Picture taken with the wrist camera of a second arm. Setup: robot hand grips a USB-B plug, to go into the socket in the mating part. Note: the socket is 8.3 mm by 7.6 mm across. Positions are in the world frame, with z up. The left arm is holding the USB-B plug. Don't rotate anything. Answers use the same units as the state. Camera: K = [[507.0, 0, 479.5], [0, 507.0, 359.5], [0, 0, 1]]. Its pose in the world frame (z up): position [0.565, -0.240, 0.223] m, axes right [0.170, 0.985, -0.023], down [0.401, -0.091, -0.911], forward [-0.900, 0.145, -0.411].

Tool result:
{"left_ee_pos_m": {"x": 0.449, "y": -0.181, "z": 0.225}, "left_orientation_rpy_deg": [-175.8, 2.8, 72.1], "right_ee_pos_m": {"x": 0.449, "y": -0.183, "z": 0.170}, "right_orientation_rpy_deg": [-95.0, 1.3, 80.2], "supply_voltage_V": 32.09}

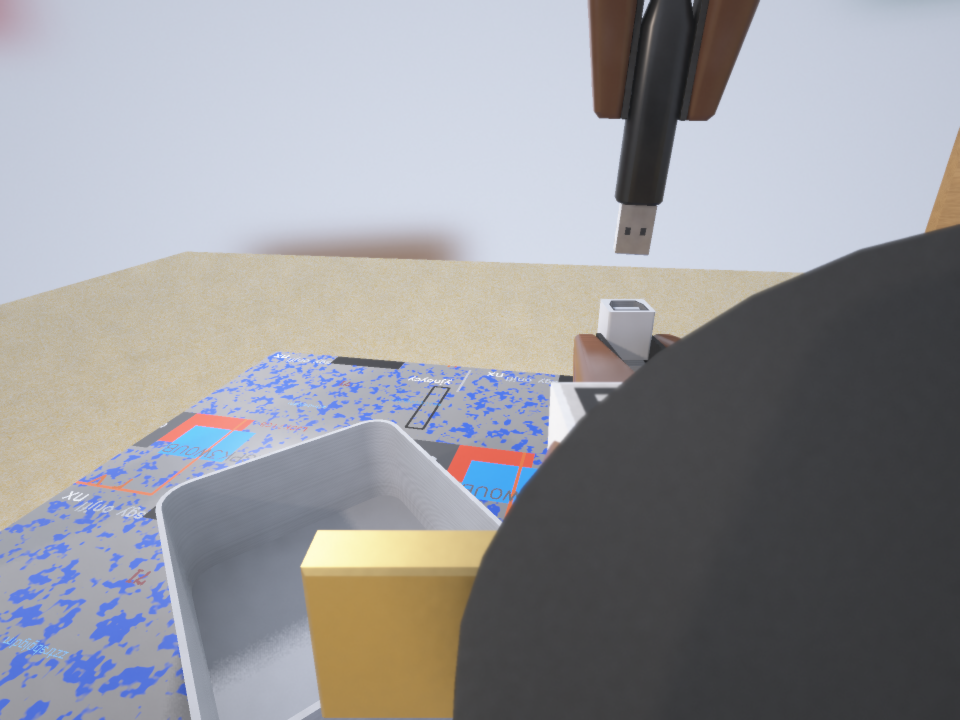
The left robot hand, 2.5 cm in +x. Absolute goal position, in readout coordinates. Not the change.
{"x": 0.474, "y": -0.181, "z": 0.225}

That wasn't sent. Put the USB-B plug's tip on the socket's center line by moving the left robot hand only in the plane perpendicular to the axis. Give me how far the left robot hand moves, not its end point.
{"x": 0.002, "y": 0.000, "z": 0.000}
